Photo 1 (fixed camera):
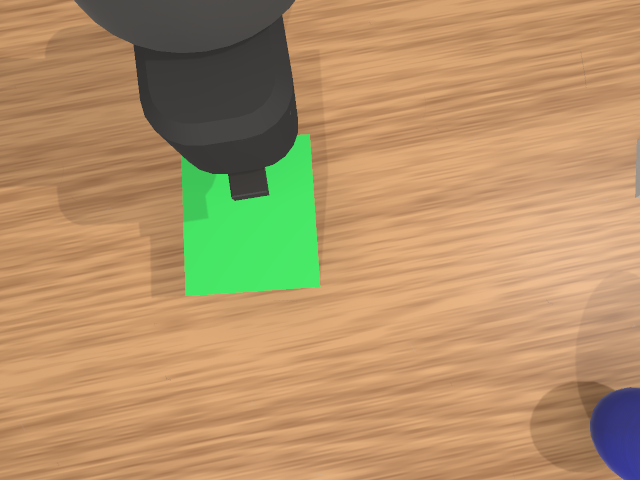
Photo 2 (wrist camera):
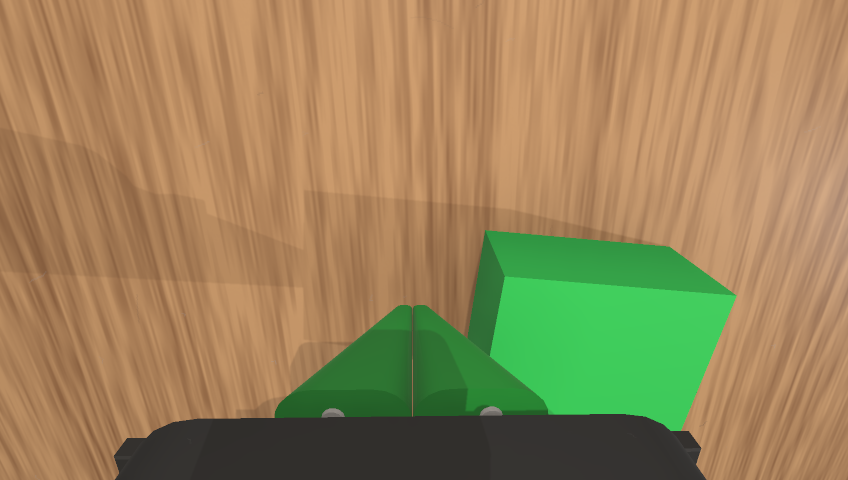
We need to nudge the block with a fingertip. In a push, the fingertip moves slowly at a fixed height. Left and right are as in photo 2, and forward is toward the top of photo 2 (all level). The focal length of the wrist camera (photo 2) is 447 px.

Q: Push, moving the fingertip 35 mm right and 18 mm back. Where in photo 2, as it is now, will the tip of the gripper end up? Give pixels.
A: [504, 356]

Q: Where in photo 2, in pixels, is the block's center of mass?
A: [577, 335]

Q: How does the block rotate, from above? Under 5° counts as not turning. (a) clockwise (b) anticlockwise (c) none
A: b

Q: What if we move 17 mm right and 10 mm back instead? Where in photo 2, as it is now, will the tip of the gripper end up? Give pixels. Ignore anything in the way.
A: [459, 339]
